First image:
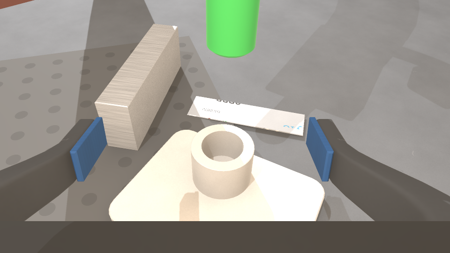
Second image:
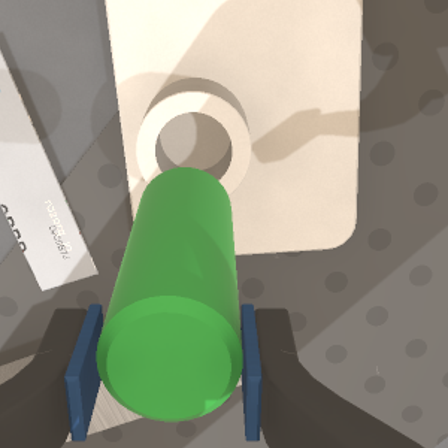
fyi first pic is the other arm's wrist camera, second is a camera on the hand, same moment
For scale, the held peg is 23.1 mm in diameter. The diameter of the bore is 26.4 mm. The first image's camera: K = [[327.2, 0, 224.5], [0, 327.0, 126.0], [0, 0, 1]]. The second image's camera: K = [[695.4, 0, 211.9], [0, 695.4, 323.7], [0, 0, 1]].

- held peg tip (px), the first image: [230, 47]
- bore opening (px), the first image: [222, 145]
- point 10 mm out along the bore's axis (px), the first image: [222, 134]
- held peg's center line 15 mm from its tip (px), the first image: [232, 16]
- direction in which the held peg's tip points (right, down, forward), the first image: [-0.03, 0.72, 0.69]
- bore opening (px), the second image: [193, 151]
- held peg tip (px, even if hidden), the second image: [185, 210]
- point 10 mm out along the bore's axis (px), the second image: [193, 159]
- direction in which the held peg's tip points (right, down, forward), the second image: [0.00, -0.47, 0.88]
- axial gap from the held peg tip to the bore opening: 69.6 mm
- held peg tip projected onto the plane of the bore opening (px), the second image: [192, 144]
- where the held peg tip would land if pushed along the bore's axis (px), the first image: [226, 146]
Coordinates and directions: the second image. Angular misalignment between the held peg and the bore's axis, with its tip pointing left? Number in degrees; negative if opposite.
0.0
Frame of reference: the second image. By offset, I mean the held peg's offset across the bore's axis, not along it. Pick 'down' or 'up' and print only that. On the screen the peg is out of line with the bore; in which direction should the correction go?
down
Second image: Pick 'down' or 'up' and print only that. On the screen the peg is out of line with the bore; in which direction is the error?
up
